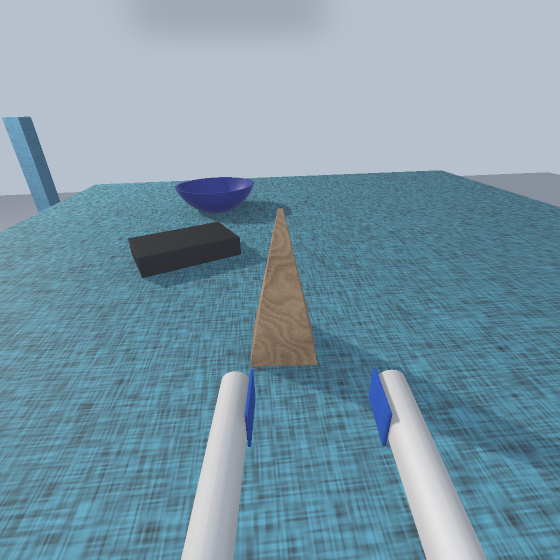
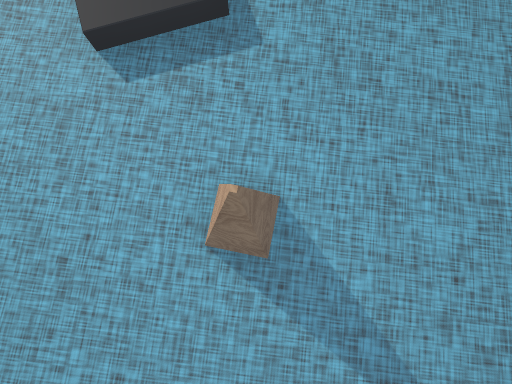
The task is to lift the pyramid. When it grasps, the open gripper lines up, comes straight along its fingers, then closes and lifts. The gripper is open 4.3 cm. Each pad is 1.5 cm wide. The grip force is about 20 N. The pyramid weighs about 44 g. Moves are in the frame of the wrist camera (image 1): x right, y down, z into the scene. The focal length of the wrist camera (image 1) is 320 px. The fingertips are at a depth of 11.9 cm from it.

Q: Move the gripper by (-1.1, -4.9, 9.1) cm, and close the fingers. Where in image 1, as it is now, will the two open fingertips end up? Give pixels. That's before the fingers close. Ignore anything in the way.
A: (249, 264) and (314, 263)

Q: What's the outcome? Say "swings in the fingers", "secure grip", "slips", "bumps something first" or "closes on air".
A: secure grip
